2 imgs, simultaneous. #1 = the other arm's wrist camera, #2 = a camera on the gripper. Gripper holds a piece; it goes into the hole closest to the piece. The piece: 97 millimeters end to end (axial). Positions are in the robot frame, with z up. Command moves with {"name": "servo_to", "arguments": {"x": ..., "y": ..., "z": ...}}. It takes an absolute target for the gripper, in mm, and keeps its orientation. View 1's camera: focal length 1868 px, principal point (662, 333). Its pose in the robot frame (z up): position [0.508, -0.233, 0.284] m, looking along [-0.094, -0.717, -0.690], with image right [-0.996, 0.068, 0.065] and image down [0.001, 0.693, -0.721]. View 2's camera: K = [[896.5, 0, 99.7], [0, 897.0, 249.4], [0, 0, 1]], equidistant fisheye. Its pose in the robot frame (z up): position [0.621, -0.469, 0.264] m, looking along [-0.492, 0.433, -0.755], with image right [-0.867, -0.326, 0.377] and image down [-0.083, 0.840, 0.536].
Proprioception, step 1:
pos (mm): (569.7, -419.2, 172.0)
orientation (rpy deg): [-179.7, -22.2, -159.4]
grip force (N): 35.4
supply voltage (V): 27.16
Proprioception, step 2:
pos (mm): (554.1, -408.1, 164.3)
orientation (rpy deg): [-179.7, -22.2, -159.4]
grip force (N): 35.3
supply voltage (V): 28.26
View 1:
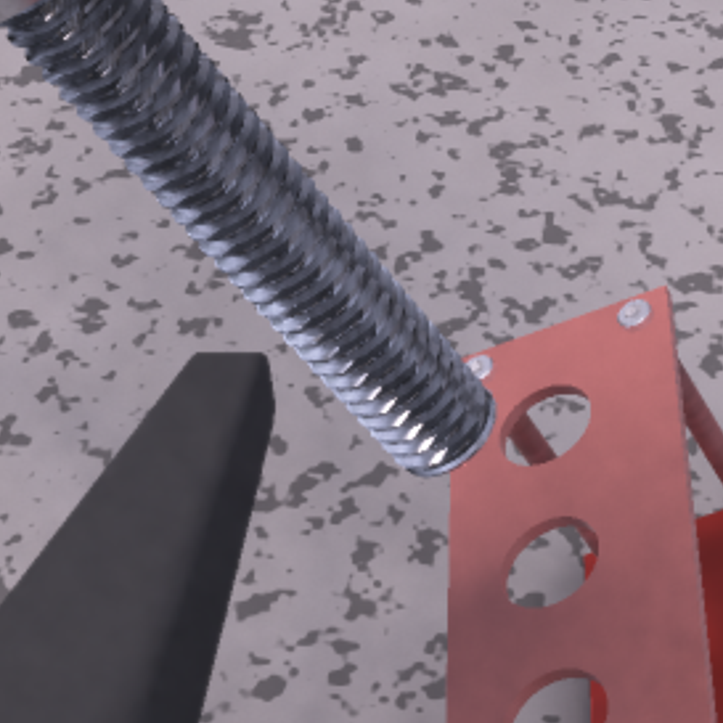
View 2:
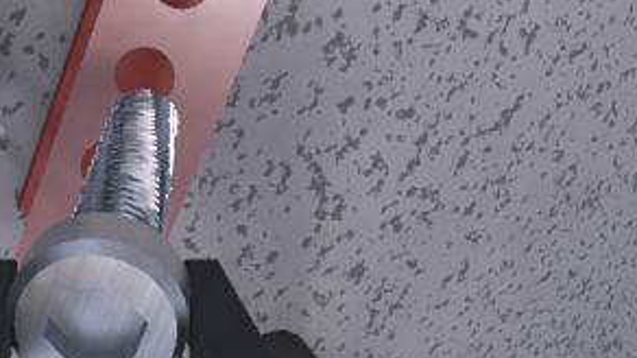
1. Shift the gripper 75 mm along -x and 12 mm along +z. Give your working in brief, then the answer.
Now at (554.1, -408.1, 164.3)
Move by (-75.0, 0.0, 12.0)
x: 554.1 - 75.0 = 479.1
y: -408.1 + 0.0 = -408.1
z: 164.3 + 12.0 = 176.3
Answer: {"name": "servo_to", "arguments": {"x": 479.1, "y": -408.1, "z": 176.3}}

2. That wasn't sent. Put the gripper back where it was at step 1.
{"name": "servo_to", "arguments": {"x": 569.7, "y": -419.2, "z": 172.0}}

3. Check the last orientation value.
[-179.7, -22.2, -159.4]

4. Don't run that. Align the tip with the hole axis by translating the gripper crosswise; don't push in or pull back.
{"name": "servo_to", "arguments": {"x": 554.6, "y": -409.6, "z": 164.1}}
